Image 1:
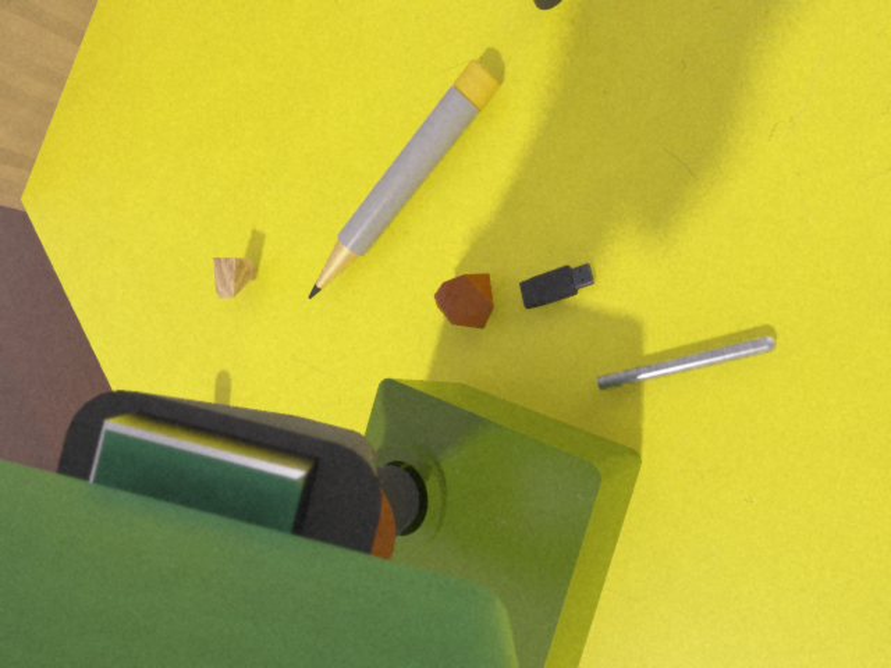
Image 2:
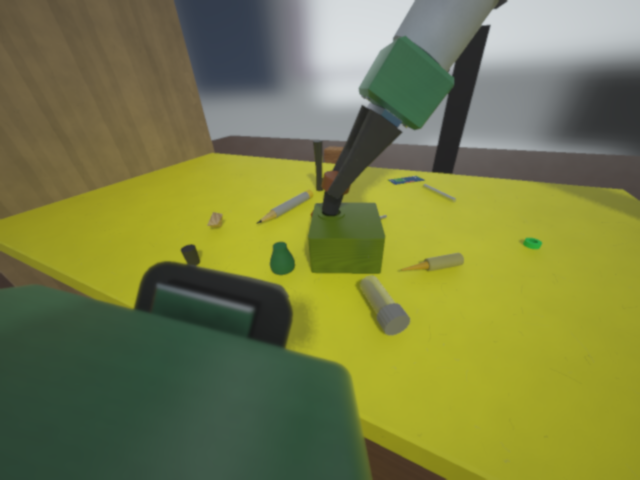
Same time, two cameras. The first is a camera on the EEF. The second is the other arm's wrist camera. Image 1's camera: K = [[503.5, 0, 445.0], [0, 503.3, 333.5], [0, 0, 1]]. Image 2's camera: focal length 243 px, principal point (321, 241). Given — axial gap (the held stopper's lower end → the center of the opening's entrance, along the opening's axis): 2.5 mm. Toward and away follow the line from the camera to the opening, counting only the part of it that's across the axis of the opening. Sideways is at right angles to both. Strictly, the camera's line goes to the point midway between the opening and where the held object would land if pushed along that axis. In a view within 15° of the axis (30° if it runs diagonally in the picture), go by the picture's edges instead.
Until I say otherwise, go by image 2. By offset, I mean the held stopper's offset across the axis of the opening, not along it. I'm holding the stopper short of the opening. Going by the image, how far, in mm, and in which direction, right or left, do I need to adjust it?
1.4 mm, right

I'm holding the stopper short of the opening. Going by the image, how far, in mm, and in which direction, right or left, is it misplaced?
1.4 mm, left

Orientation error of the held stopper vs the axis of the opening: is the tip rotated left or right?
left

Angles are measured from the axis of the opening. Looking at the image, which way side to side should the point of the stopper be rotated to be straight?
Right
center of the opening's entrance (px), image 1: (398, 497)
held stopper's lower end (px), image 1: (390, 497)
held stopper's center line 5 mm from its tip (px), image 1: (382, 501)
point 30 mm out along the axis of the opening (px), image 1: (328, 515)
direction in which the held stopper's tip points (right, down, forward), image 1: [0.35, 0.04, 0.94]
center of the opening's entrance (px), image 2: (331, 212)
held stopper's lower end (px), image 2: (330, 210)
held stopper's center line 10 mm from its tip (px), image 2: (331, 202)
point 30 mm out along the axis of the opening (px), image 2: (330, 188)
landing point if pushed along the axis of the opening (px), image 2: (330, 212)
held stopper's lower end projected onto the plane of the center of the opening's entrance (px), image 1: (394, 496)

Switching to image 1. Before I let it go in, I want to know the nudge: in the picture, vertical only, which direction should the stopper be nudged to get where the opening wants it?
Down
